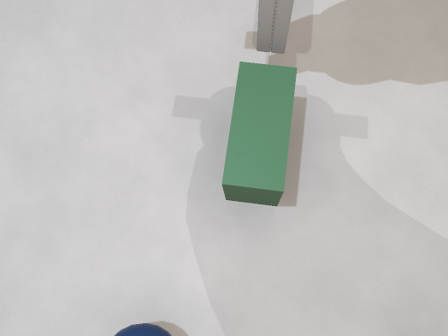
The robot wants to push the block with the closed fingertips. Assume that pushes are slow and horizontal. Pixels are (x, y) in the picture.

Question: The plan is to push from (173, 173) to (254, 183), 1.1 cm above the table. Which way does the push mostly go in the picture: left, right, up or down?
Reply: right

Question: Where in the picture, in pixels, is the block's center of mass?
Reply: (259, 137)

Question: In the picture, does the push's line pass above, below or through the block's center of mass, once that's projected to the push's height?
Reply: Below it

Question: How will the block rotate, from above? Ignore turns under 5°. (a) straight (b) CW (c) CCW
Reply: c
